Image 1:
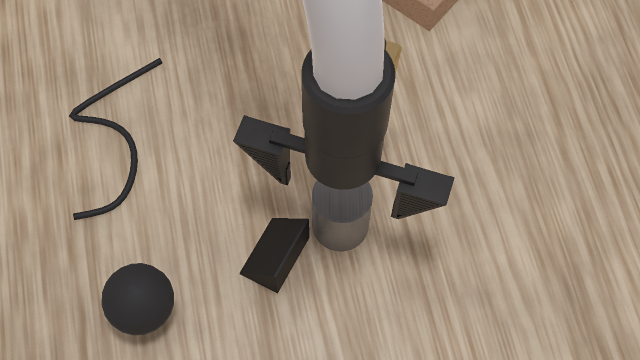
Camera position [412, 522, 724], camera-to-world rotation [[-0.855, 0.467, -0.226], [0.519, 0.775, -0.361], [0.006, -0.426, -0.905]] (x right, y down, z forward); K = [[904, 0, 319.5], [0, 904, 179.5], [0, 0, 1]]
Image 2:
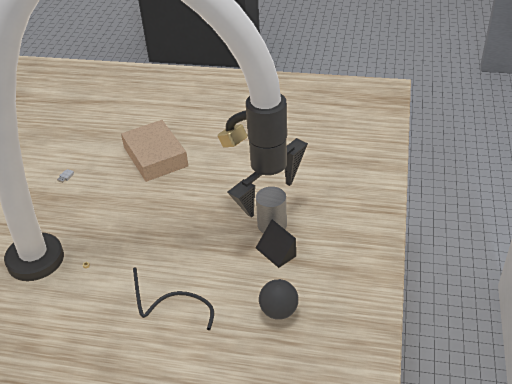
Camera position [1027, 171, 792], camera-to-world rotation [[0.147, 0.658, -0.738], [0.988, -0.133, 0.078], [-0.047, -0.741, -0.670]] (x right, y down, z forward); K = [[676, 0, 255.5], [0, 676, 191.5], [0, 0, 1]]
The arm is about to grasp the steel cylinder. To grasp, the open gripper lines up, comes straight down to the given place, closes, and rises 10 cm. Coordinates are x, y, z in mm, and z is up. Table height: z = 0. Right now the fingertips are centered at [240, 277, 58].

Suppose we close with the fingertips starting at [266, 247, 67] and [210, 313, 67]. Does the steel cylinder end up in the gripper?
No
